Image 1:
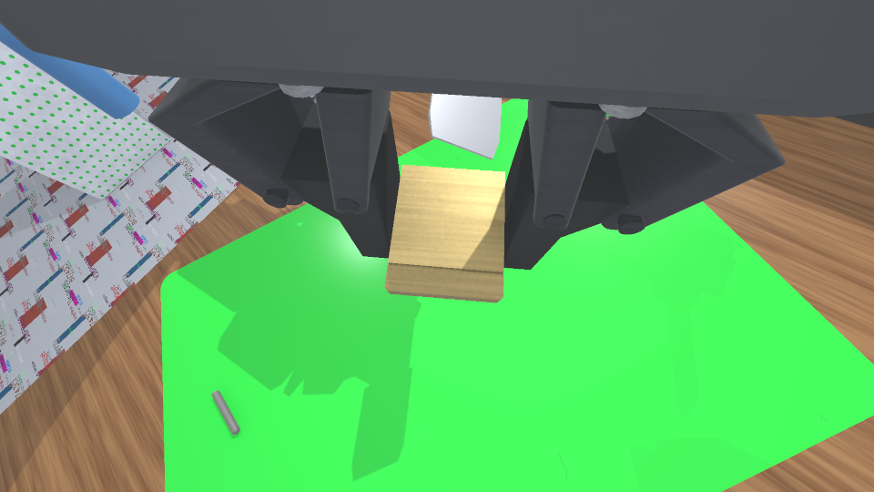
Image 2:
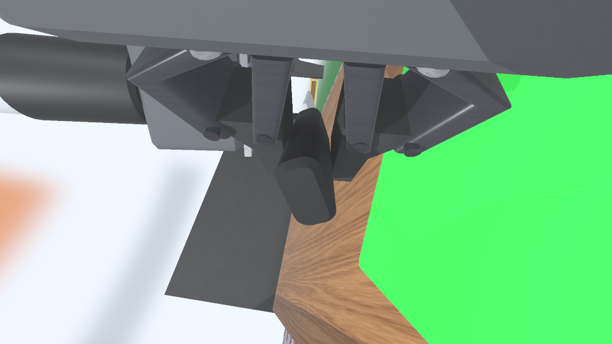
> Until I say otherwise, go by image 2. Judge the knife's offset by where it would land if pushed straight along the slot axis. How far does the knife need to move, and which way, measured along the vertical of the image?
2.9 mm toward the top
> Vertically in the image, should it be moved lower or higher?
Higher
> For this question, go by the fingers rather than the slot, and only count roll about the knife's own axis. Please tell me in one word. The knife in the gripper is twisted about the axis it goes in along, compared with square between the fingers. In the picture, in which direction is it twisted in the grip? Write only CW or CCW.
CCW
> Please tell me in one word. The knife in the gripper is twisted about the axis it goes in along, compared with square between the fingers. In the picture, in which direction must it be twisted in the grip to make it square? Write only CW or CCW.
CW
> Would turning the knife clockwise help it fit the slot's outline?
Yes.
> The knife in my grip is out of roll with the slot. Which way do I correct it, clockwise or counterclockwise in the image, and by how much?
Clockwise, by 24.3°.
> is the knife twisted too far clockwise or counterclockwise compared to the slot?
counterclockwise
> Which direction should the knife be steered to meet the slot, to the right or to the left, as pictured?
It should be steered to the left.
